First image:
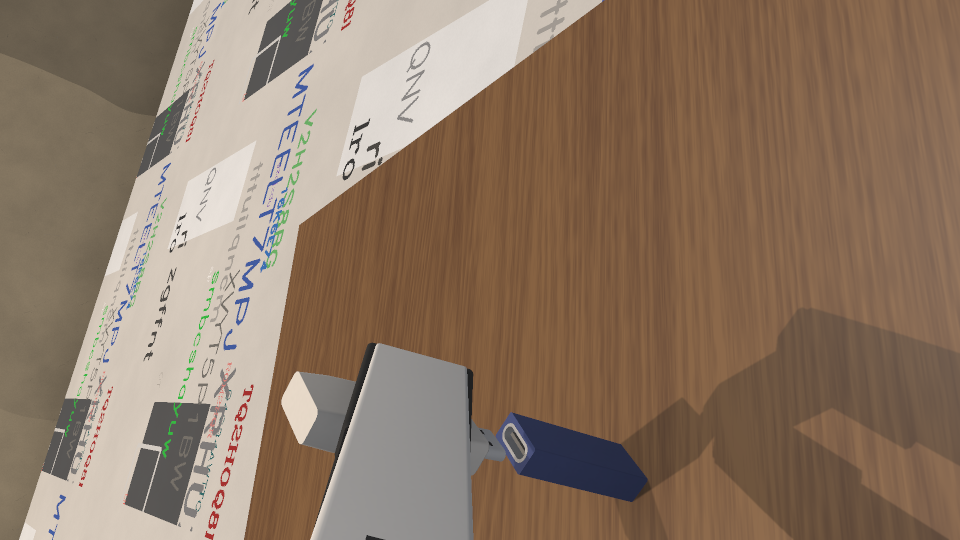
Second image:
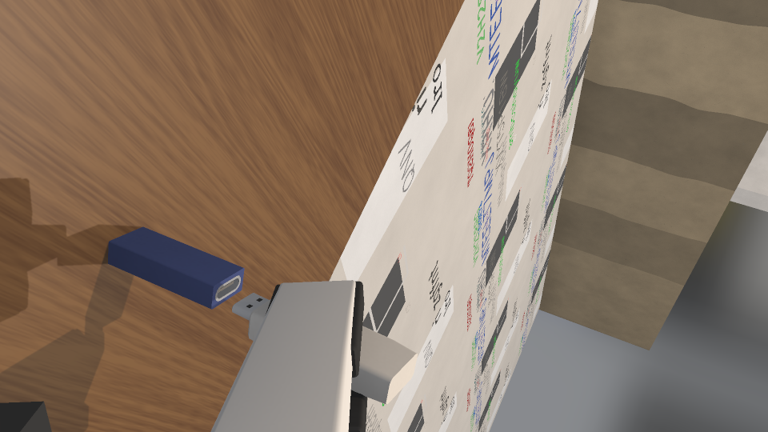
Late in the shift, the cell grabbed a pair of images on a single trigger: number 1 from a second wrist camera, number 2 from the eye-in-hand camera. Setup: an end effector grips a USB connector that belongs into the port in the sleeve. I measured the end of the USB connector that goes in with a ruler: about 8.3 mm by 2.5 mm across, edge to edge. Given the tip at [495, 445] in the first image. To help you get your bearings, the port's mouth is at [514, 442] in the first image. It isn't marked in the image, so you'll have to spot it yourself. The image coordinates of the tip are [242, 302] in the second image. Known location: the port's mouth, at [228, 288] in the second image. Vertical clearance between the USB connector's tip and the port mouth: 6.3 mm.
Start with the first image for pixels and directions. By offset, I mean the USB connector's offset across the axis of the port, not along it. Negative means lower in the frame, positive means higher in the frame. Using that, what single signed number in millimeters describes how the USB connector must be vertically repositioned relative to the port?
+1.5 mm
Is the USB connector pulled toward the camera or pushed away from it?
pulled
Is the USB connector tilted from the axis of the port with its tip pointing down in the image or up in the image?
up
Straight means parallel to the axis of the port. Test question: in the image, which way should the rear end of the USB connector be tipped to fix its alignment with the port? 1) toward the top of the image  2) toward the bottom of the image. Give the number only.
1
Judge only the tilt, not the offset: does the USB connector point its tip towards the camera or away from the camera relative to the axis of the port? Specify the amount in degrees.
3.4° away
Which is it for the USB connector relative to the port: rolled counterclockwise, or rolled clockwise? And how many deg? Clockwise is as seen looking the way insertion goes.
2.1° counterclockwise
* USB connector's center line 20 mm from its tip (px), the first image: [411, 429]
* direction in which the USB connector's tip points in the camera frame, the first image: [0.76, 0.27, 0.59]
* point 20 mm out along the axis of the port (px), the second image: [299, 318]
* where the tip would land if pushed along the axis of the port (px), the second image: [220, 292]
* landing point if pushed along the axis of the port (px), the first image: [520, 452]
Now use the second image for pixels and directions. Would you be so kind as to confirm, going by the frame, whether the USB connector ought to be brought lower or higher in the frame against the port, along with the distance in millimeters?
Higher, 1.7 mm
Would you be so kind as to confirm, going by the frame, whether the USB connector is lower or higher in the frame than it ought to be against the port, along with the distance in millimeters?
Lower, 1.7 mm
